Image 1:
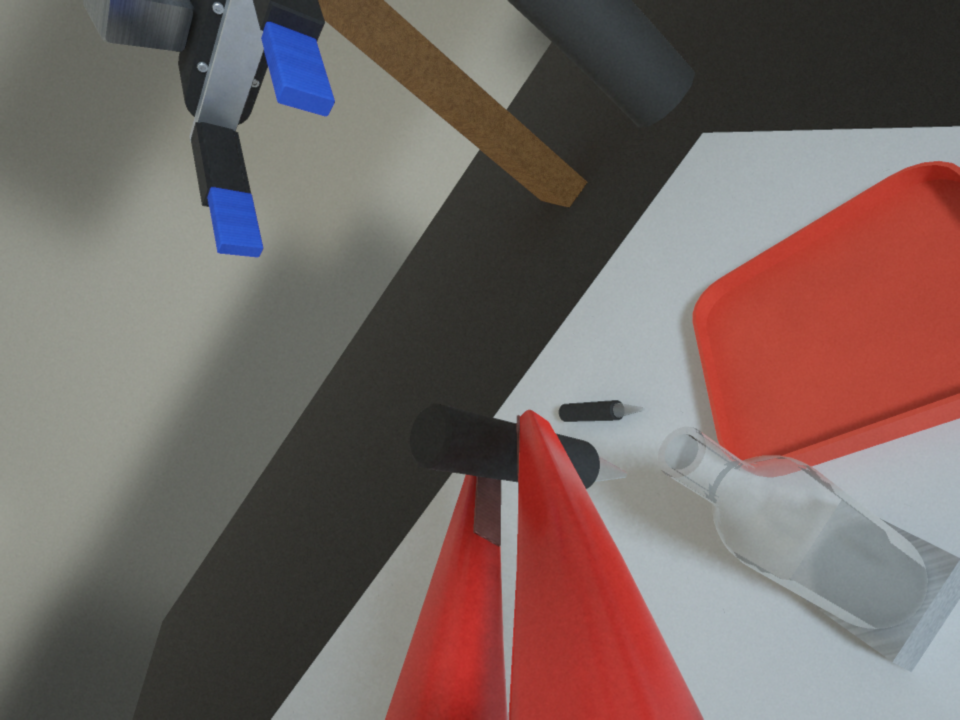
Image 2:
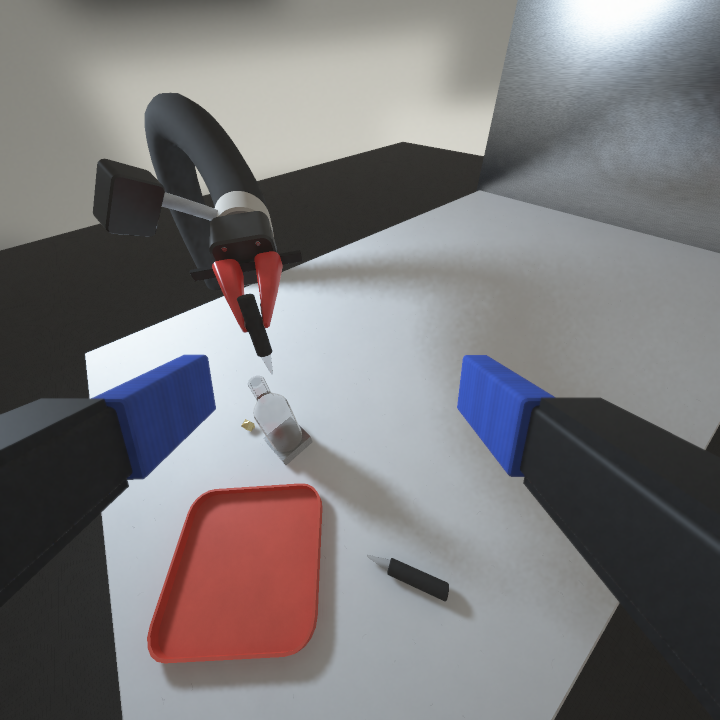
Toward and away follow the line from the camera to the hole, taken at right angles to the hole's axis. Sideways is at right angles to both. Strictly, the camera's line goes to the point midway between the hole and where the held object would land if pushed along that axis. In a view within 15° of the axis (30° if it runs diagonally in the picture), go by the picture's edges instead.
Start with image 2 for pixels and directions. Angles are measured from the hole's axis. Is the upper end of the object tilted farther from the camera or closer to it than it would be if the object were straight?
farther
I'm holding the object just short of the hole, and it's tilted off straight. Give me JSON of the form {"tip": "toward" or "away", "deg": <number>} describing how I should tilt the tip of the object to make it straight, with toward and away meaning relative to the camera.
{"tip": "away", "deg": 18}
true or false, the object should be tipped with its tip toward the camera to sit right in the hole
false
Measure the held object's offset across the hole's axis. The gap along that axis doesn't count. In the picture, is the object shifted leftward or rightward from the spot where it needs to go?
It's shifted rightward.
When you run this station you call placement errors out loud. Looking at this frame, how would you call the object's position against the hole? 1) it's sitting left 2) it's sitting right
2
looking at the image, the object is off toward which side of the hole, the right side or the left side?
the right side
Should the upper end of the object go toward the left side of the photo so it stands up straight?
Yes
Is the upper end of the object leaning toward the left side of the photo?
No
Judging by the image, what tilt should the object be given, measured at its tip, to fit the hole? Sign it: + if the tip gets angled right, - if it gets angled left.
6°
